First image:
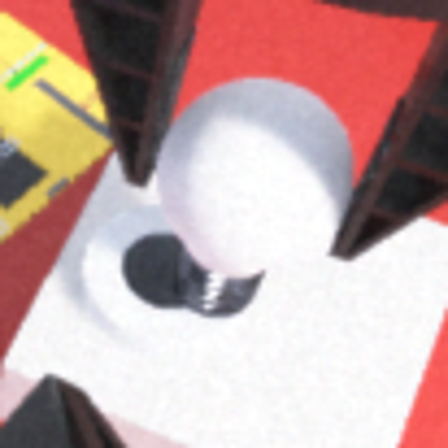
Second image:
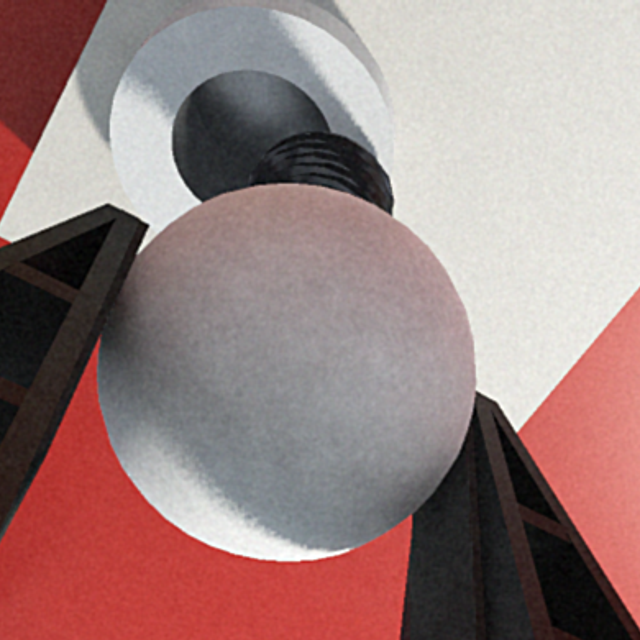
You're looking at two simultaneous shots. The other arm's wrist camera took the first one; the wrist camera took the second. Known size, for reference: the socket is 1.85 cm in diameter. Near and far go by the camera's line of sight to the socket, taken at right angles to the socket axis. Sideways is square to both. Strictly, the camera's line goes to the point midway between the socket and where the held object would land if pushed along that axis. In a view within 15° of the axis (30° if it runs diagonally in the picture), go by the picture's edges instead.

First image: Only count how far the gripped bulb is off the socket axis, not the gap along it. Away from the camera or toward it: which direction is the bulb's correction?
Away from the camera.

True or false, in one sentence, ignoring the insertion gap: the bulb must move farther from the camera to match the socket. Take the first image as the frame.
True, it must move farther from the camera.

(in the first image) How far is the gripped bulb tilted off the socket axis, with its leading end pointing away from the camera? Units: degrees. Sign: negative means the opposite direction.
1

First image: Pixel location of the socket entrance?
[167, 271]

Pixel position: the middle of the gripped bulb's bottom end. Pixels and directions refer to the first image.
[213, 284]

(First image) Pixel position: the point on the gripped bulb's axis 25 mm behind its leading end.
[239, 213]

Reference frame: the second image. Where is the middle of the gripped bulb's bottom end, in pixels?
[321, 197]

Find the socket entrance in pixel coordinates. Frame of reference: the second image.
[252, 149]

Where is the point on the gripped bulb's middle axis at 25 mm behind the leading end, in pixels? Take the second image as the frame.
[302, 305]

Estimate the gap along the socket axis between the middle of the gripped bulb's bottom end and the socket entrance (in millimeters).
1.7

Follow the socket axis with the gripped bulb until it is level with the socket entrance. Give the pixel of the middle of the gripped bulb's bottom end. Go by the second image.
[322, 191]

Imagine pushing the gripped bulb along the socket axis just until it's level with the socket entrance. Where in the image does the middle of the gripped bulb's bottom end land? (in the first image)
[211, 289]

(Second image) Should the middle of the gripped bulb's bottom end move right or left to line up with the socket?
Left

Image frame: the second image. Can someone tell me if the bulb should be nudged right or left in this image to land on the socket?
It should be nudged left.
